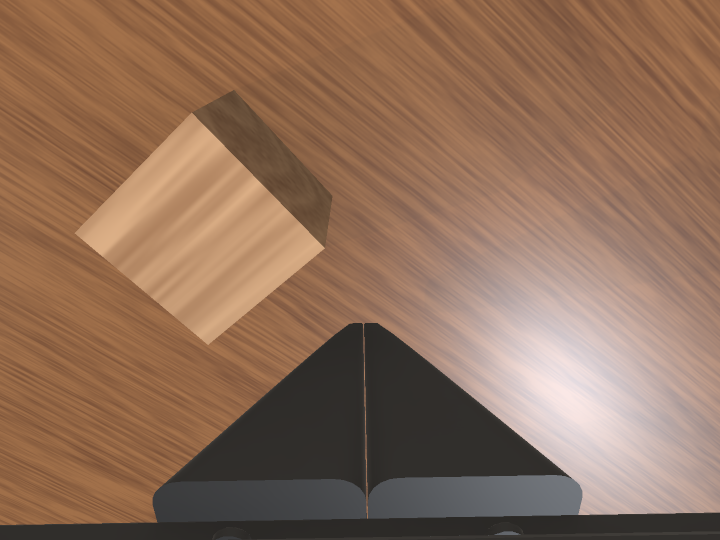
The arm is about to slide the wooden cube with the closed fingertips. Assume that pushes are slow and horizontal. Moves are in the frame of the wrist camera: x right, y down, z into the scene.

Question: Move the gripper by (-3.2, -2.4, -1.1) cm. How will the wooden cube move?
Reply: It slides, and turns clockwise by about 40° (seen from above).

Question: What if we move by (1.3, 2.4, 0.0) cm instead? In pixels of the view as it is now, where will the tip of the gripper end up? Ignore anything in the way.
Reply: (419, 435)

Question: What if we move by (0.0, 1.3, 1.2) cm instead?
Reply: (363, 381)

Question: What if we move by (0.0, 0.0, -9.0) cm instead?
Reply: (373, 512)

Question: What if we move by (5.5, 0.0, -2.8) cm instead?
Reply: (658, 357)

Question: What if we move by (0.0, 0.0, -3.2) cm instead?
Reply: (365, 361)
